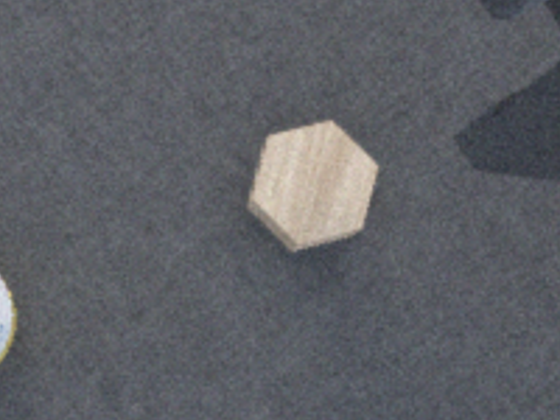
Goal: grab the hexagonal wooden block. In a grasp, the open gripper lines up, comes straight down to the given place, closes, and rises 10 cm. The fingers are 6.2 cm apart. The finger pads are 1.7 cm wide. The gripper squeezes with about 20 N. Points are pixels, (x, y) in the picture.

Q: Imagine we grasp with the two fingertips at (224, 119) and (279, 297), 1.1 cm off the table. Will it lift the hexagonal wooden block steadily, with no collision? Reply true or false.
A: false
